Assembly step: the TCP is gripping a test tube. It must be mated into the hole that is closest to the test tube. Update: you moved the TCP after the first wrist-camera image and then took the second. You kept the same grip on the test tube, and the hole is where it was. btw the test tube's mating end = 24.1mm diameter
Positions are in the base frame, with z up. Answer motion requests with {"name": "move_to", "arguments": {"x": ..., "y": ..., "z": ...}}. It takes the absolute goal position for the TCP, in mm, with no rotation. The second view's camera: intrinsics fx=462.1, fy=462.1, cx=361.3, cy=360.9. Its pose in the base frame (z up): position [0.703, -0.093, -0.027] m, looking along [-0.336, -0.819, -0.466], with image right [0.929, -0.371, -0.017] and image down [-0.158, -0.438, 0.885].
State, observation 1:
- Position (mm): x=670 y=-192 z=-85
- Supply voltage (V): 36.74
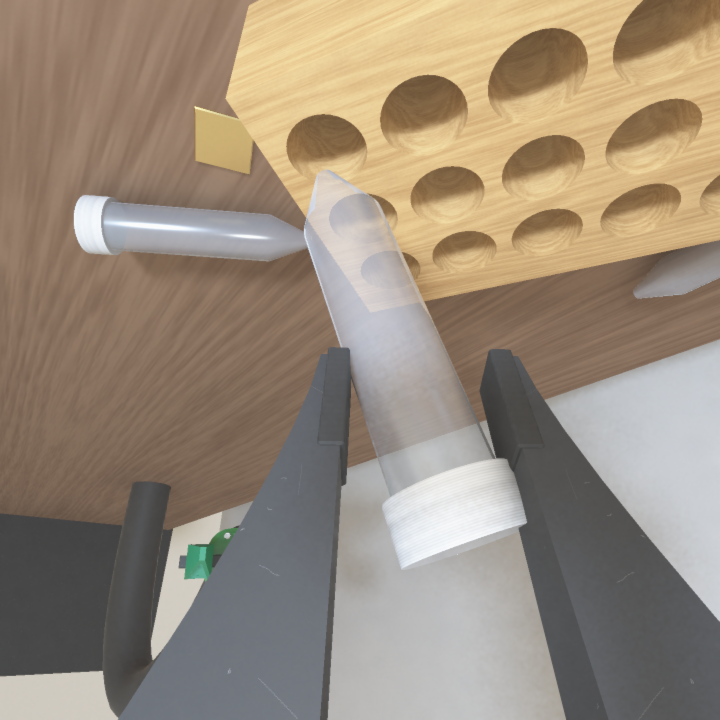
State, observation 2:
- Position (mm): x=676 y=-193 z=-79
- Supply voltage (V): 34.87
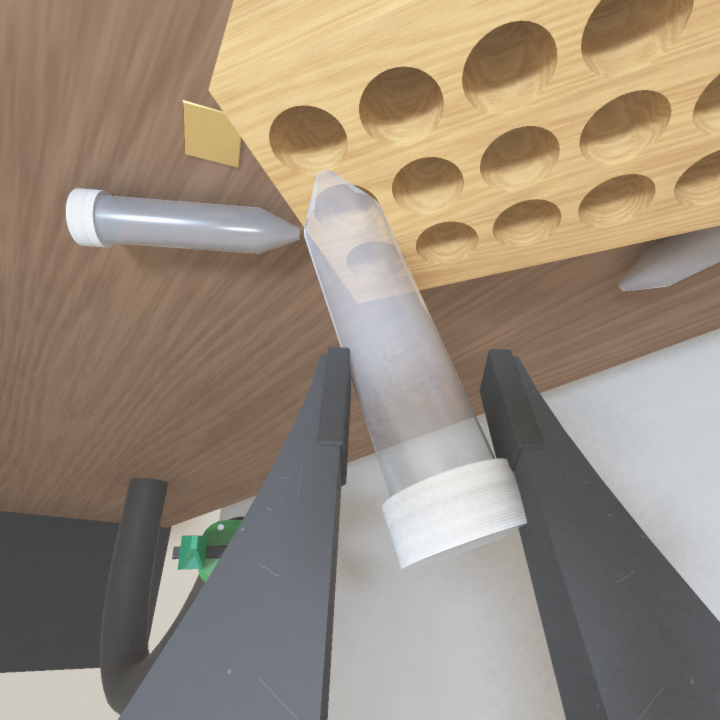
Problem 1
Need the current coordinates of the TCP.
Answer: x=676 y=-193 z=-79
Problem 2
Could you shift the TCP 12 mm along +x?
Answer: {"name": "move_to", "arguments": {"x": 688, "y": -193, "z": -79}}
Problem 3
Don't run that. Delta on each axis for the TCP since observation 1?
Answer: x=6 y=-1 z=6
